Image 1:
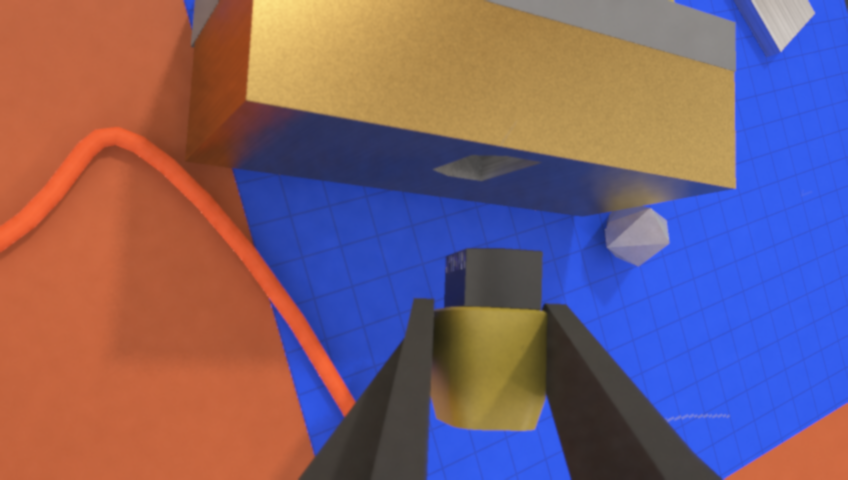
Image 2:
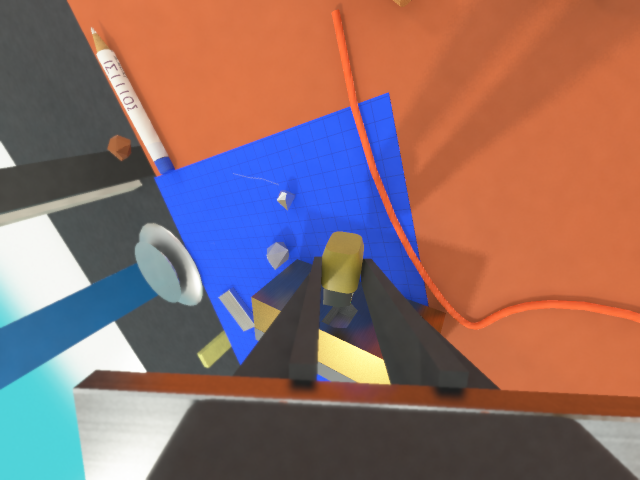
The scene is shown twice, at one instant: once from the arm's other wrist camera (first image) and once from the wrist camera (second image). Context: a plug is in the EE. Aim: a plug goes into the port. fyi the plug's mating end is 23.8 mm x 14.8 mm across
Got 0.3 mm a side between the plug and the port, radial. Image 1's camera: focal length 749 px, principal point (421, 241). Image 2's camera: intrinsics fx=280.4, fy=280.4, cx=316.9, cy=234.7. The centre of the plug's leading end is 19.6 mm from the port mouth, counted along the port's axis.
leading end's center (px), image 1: (489, 253)
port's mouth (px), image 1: (481, 167)
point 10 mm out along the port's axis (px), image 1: (479, 212)
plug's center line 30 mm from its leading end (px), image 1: (484, 396)
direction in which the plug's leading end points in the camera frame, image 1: [0.04, -0.99, 0.12]
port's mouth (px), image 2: (341, 314)
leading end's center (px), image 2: (340, 293)
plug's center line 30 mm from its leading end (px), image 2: (343, 250)
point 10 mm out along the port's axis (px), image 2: (342, 302)
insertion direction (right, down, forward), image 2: [-0.02, 0.88, 0.48]
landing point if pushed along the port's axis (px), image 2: (338, 318)
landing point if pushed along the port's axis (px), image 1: (491, 164)
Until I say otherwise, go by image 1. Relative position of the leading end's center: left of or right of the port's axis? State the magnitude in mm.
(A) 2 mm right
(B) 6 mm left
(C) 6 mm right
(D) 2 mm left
A
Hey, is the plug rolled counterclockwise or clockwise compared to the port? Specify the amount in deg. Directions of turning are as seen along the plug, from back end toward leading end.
counterclockwise, 15 degrees
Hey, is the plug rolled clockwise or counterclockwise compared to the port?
counterclockwise
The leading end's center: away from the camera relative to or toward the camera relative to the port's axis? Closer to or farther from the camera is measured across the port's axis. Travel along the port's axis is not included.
toward
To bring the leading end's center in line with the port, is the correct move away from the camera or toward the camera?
away
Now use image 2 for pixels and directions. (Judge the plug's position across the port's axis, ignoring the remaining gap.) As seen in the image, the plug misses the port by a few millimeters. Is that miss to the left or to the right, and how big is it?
To the left, 2 mm
